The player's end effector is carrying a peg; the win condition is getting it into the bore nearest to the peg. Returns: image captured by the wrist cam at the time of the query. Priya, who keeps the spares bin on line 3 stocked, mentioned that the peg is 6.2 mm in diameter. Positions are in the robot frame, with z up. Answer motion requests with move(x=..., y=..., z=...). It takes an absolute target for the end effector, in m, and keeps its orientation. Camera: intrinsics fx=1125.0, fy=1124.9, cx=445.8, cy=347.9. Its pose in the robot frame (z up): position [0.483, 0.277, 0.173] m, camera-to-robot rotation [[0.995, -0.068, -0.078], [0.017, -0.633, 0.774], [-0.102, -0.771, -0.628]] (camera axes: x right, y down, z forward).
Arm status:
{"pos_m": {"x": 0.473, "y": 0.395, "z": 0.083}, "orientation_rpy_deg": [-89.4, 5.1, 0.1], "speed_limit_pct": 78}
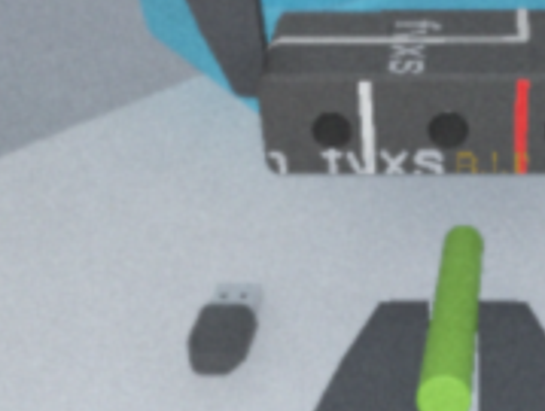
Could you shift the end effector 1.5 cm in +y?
move(x=0.473, y=0.410, z=0.083)
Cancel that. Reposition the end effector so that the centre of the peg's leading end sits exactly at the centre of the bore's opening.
move(x=0.470, y=0.424, z=0.087)
